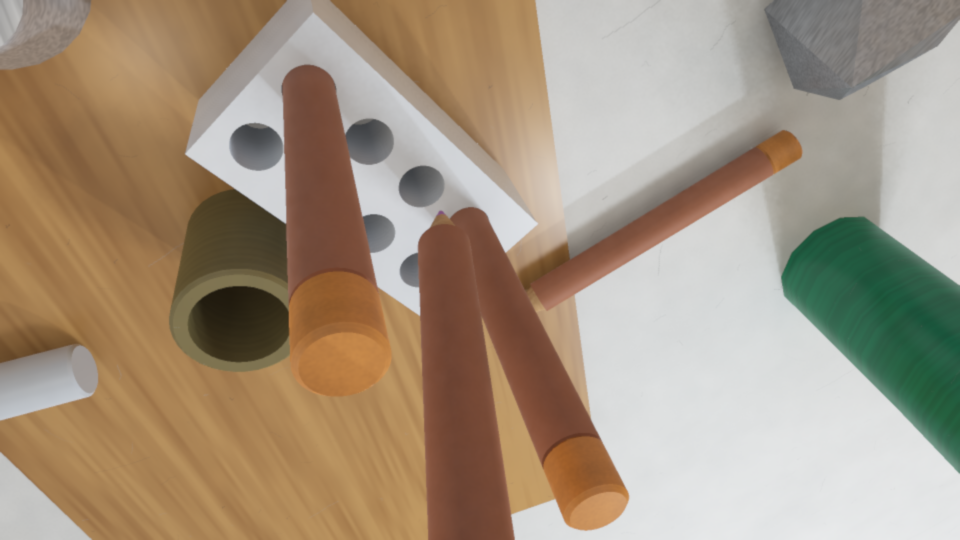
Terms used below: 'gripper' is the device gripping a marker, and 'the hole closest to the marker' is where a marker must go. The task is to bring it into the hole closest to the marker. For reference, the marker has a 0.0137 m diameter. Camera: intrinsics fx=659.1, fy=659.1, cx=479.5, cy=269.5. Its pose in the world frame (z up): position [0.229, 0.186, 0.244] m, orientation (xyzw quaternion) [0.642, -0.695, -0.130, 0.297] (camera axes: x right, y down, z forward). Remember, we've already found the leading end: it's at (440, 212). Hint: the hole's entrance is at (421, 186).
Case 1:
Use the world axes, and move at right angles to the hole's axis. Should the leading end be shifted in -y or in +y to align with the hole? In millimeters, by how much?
+y, 2 mm
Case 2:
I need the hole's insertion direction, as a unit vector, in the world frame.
[0.00, 0.00, -1.00]
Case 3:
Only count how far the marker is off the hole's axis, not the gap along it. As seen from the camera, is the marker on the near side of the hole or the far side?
near
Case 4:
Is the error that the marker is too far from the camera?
No
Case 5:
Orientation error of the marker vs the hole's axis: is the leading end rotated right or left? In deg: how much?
right, 8.7°
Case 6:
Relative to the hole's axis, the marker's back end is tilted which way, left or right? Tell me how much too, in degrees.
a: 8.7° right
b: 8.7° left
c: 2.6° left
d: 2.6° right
b
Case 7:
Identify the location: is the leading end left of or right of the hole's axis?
right
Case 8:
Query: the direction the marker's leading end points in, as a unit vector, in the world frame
[0.02, -0.15, -0.99]
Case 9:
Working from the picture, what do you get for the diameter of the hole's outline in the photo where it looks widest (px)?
47 px
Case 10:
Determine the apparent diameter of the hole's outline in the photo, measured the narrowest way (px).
41 px
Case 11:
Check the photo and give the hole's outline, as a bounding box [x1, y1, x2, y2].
[398, 165, 444, 207]
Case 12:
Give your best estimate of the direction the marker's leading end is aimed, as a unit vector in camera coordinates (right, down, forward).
[-0.10, -0.59, 0.80]
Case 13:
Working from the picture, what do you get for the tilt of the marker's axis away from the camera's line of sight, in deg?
31.4°
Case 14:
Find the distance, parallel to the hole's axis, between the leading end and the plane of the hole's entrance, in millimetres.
19 mm
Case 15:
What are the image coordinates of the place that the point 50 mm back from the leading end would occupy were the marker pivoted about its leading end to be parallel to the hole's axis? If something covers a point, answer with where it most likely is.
(486, 324)
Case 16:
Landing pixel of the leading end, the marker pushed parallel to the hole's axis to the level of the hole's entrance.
(428, 181)
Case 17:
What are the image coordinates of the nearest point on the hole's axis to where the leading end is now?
(433, 218)
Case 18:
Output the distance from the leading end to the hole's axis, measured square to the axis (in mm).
3 mm
